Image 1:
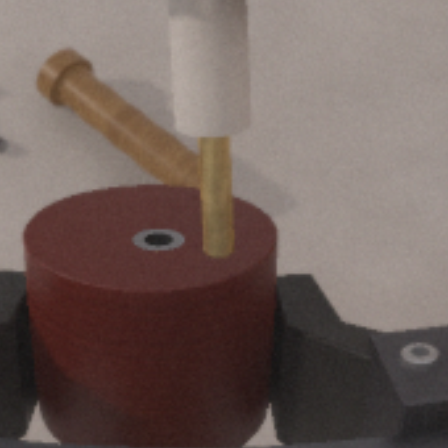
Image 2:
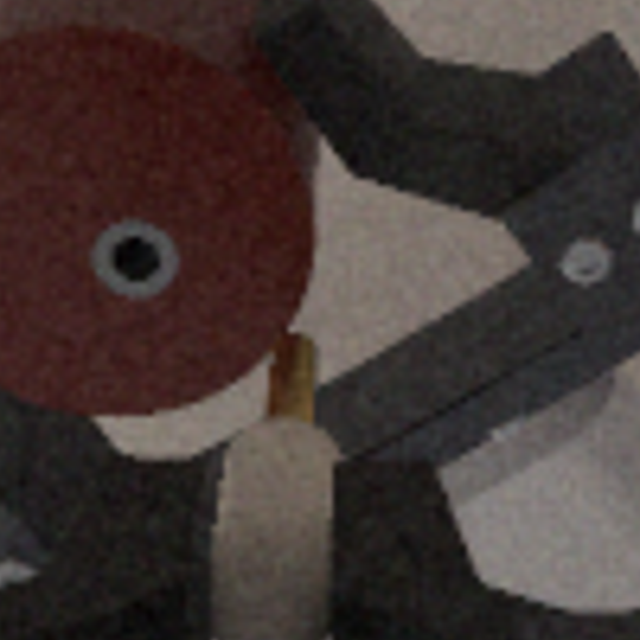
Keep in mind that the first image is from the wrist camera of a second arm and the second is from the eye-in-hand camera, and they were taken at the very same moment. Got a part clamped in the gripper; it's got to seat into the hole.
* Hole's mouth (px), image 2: x=135, y=259
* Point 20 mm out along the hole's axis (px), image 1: x=157, y=113

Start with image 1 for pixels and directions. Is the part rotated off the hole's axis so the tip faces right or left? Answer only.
Right

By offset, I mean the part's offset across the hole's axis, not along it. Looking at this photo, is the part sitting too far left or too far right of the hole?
It's sitting too far right.

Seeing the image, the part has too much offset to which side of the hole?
The right
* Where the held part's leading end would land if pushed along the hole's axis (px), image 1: x=218, y=282
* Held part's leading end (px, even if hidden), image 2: x=295, y=348
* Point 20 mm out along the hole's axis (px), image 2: x=107, y=365
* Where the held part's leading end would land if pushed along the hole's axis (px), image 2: x=296, y=325

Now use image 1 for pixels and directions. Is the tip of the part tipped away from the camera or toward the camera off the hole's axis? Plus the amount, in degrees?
Away, 2°
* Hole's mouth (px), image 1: x=158, y=239
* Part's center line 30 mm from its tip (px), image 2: x=275, y=556
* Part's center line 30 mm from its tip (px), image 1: x=208, y=28
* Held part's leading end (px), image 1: x=219, y=253

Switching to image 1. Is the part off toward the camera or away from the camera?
toward the camera

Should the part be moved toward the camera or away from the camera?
away from the camera

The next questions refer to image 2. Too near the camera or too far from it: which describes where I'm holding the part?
Too far from it.

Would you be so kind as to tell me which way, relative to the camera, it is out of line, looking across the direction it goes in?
Away from the camera

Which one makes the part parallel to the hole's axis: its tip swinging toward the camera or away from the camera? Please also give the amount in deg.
Away, 4°

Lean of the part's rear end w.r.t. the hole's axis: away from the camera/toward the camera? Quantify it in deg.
Away, 4°
